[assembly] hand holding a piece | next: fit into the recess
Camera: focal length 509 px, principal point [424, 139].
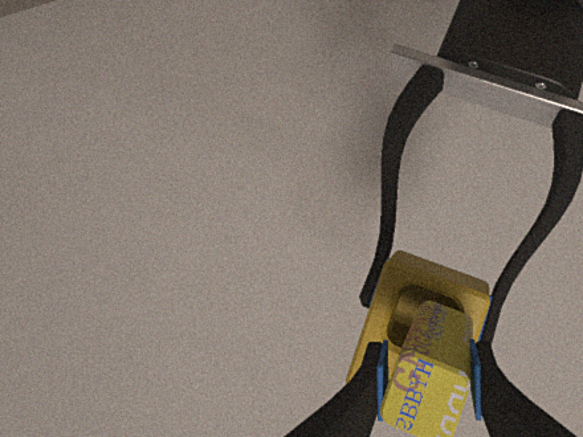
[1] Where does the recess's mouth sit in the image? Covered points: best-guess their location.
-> [422, 323]

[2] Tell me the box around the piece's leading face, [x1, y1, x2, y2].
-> [407, 299, 473, 367]

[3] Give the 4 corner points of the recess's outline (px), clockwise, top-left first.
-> [401, 280], [463, 303], [442, 366], [381, 342]

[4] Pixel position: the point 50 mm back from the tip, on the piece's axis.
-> [425, 394]

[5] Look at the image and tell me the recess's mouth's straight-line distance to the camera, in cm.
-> 20.7 cm

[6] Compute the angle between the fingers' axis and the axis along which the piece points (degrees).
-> 6°

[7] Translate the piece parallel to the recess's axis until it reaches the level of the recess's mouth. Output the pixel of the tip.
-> [440, 332]

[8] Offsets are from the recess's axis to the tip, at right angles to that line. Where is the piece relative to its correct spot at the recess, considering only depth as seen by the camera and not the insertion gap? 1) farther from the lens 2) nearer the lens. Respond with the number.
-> 1

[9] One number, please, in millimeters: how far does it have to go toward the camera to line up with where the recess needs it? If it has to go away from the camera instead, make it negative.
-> +0.9 mm

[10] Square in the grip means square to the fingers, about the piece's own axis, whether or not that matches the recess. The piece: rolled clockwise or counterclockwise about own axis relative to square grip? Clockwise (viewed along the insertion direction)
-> clockwise
